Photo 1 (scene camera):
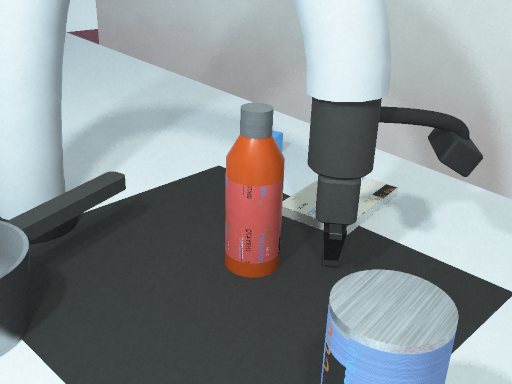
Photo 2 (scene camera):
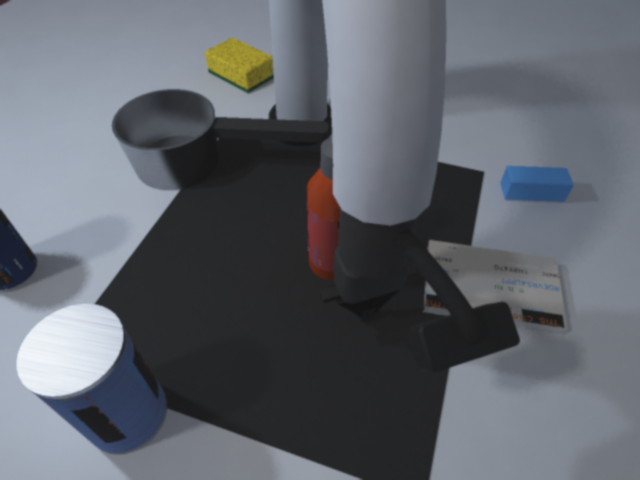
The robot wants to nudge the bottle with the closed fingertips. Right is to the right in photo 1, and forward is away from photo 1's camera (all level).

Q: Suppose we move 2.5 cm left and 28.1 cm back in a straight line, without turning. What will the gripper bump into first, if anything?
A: The can
